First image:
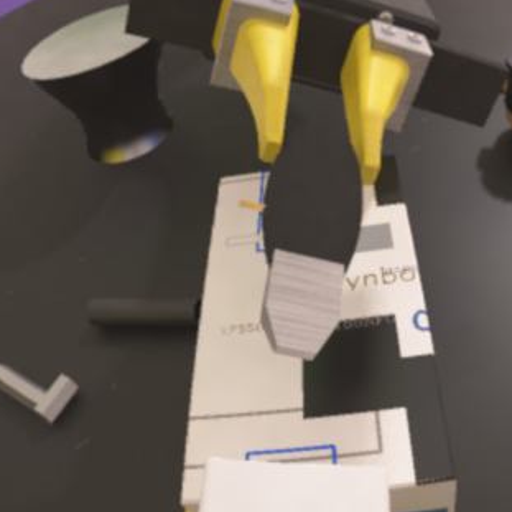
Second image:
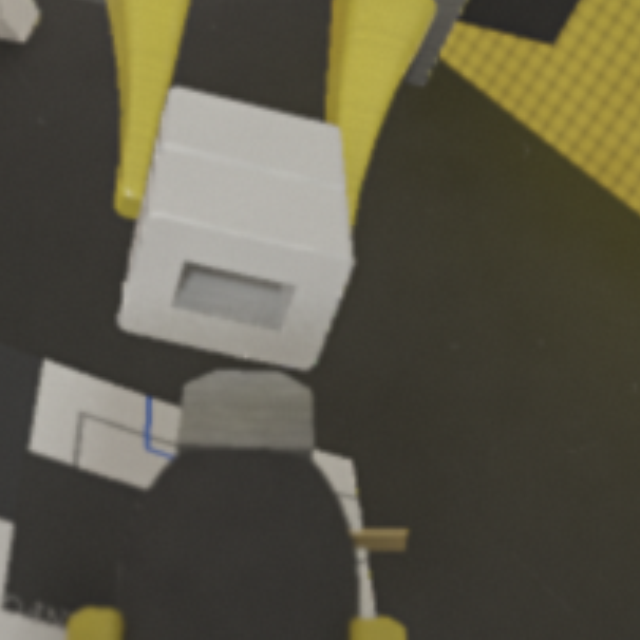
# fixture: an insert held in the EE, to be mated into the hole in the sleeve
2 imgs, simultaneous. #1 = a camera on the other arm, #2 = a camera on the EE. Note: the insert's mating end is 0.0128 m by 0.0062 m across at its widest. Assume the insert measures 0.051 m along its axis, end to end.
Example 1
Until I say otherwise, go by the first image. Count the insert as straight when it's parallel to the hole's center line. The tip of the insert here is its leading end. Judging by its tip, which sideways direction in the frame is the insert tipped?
Left
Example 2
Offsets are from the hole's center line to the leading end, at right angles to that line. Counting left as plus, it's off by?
1.2 mm
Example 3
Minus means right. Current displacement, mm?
1.2 mm
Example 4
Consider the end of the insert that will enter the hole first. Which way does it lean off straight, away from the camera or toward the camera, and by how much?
Away from the camera, 12°
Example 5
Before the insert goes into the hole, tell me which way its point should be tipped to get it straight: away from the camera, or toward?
Toward
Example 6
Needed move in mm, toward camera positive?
-5.4 mm
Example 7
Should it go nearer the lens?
No
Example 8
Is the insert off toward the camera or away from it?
toward
